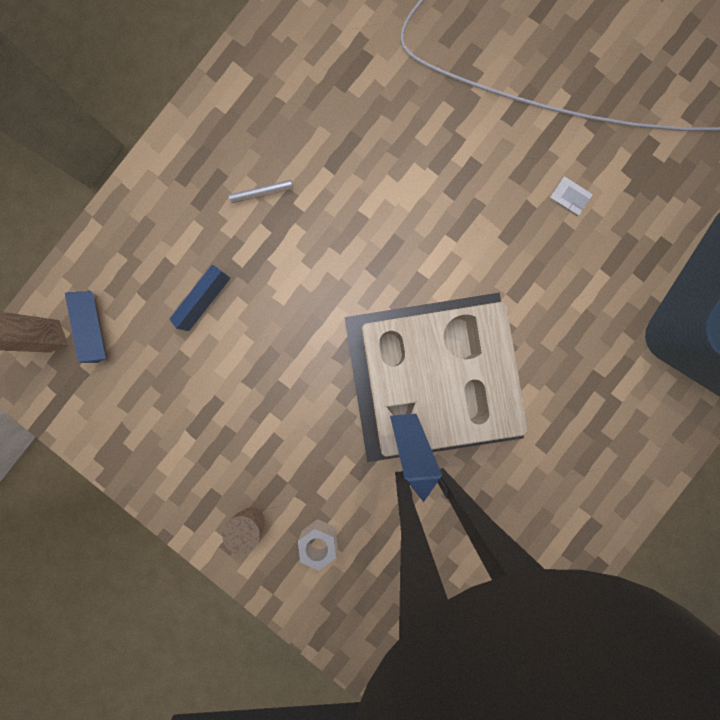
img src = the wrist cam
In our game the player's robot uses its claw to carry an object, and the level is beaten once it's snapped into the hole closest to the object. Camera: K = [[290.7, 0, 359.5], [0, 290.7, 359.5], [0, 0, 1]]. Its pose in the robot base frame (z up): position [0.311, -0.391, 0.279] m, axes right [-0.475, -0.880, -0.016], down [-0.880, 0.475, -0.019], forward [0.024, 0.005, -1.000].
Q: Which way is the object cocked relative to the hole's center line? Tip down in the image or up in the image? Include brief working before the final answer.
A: Tip at (403, 420)
50 mm back along its center line: (417, 466)
If it were straight, that would be at (414, 437)
The difference has a component of 30.2 px down in the image
At about 1.78 px/mm, that's 30.2 / 1.78 = 17.0 mm
Its tail end leans asin(17.0 / 50) = 20° that way, so its tip points up in the image
Final answer: up
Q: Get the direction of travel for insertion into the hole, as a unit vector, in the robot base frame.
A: [0.00, 0.00, -1.00]
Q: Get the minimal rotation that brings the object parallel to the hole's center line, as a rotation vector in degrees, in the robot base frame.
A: [8, 18, 0]
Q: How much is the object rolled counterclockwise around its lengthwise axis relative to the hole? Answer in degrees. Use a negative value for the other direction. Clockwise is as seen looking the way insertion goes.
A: -4
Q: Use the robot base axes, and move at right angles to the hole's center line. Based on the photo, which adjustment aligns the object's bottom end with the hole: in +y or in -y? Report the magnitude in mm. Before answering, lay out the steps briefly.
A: Move right ≈ 2.5 mm, along [-0.47, -0.88, 0.00]
Move down in the image ≈ -1.6 mm, along [-0.88, 0.47, 0.00]
y: 2.5 × -0.88 + -1.6 × 0.47 = -3.0 mm
Final answer: -y, 3.0 mm
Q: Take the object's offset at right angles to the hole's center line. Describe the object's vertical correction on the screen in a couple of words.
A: Move it up
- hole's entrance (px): (402, 413)
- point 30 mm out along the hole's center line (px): (408, 420)
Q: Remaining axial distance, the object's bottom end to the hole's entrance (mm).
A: Can't tell exactly from nearly end-on: roughly 12 to 37 mm. A look from the side would help.
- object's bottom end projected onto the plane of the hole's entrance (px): (399, 415)
